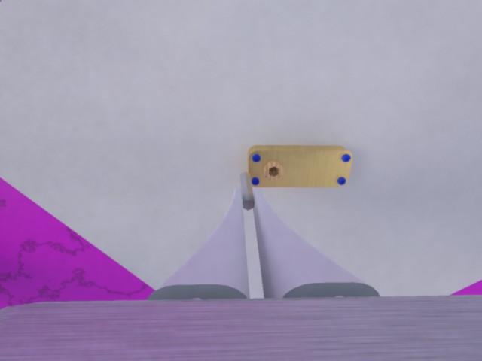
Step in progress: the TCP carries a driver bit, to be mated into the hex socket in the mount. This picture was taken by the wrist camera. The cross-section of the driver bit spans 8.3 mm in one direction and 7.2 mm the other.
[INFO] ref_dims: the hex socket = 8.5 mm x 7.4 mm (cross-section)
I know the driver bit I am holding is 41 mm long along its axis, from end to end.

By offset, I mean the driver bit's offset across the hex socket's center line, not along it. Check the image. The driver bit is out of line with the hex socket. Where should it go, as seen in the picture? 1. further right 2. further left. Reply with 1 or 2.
1

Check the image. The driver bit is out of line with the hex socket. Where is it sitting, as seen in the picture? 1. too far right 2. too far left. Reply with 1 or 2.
2
